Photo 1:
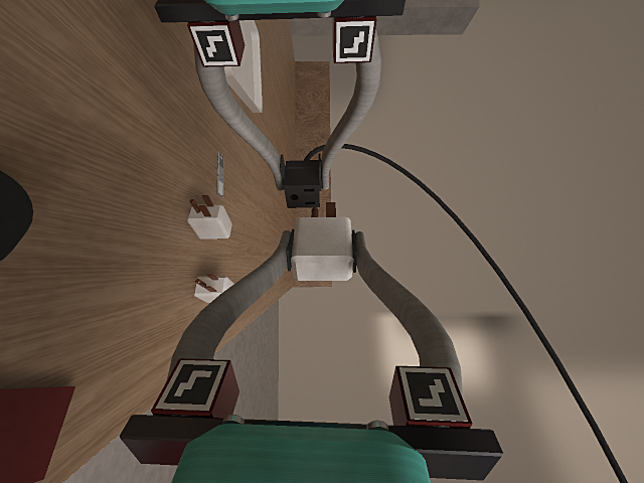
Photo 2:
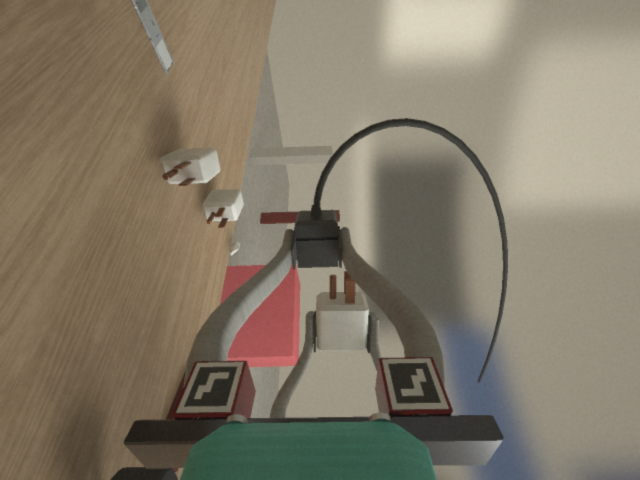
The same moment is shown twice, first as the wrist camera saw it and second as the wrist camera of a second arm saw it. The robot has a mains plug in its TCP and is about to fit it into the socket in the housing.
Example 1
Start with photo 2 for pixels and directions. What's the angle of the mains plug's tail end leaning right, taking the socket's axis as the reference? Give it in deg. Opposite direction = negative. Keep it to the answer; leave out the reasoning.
-1
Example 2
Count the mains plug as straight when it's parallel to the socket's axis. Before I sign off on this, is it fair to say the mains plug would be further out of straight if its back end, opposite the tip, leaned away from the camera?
No
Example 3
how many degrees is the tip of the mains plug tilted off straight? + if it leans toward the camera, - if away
-6°
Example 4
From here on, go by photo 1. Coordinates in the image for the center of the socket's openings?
(302, 197)
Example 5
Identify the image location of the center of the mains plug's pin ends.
(323, 209)
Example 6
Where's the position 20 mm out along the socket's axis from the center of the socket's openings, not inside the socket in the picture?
(301, 217)
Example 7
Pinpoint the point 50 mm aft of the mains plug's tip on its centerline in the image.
(322, 267)
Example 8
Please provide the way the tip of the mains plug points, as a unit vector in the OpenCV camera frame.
[0.02, -0.74, 0.68]
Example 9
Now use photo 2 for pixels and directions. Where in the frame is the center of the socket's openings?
(318, 258)
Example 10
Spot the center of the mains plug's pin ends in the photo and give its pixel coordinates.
(341, 275)
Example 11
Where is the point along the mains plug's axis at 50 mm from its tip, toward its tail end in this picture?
(340, 338)
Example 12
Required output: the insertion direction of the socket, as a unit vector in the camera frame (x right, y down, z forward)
[-0.04, -0.91, -0.41]
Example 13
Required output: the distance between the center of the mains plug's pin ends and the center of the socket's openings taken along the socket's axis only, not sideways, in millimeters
13.0 mm
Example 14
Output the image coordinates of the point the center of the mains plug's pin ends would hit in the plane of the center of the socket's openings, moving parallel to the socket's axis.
(341, 258)
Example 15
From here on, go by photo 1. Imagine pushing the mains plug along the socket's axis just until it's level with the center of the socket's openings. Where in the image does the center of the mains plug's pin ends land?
(323, 196)
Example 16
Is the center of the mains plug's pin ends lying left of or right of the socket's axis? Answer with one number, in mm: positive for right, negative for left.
14.9
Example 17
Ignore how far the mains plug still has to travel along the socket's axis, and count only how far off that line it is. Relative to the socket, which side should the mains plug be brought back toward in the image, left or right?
Left
